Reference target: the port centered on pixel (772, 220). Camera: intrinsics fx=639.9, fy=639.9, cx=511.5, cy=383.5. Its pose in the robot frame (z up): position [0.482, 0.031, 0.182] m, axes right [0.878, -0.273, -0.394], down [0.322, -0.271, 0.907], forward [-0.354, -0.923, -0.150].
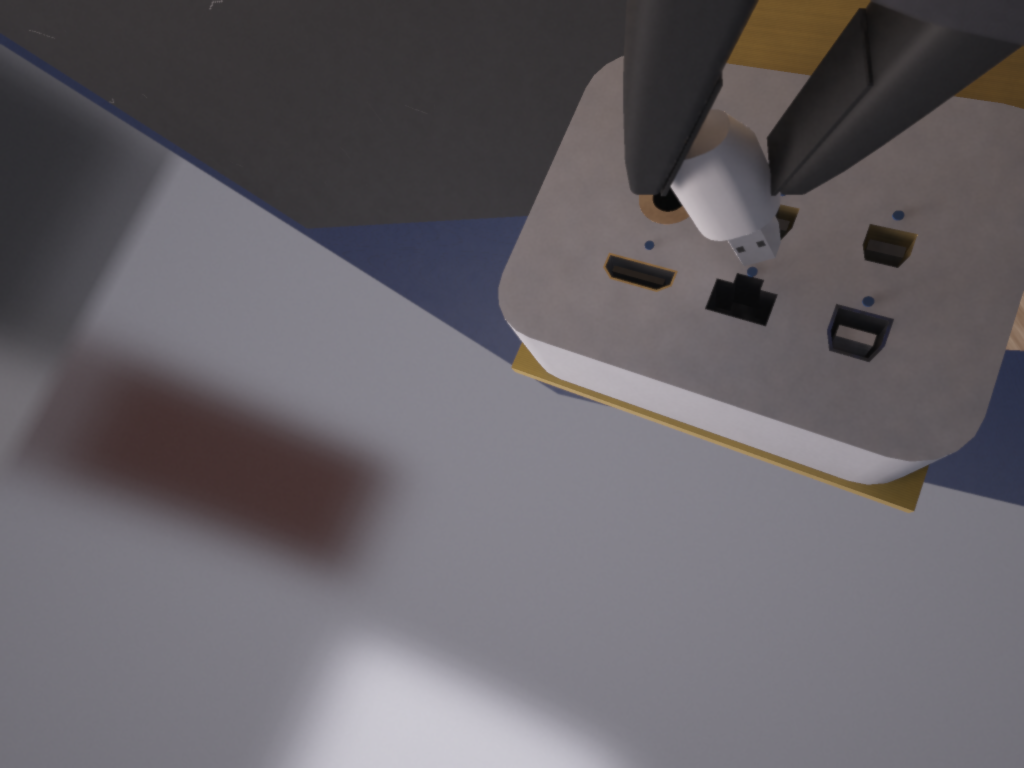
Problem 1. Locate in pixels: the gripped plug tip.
(758, 246)
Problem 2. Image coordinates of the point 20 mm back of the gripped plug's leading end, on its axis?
(723, 182)
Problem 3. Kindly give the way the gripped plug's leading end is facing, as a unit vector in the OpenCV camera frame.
[0.57, 0.36, 0.74]
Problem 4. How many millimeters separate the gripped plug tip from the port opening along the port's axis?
8.2 mm
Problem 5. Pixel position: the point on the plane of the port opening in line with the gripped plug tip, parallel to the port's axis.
(754, 265)
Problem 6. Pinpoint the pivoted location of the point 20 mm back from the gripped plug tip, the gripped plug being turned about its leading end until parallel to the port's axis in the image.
(768, 186)
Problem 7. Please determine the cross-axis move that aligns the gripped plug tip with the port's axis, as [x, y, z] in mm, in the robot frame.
[0.0, 0.0, -10.4]
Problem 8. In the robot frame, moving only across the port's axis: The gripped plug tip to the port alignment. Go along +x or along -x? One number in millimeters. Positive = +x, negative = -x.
0.0
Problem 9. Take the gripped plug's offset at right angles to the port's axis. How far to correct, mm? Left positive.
-1.6 mm
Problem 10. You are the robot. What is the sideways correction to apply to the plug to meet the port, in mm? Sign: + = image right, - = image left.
+1.6 mm
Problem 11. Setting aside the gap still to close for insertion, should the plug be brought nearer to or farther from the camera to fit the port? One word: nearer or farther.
farther
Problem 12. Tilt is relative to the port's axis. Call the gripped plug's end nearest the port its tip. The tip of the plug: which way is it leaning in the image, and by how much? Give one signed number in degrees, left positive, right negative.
-20°
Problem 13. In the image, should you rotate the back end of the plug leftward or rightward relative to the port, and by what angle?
Rightward, 20°
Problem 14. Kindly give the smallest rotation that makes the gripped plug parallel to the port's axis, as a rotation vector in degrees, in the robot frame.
[0, 0, -21]
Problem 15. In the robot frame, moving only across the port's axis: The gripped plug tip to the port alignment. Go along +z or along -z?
-z
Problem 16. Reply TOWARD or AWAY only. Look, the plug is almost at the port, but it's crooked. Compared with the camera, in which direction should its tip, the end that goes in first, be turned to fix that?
AWAY
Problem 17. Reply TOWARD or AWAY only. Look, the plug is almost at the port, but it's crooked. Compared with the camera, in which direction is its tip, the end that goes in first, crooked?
TOWARD
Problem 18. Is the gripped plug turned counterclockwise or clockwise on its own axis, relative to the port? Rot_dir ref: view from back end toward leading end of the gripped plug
counterclockwise
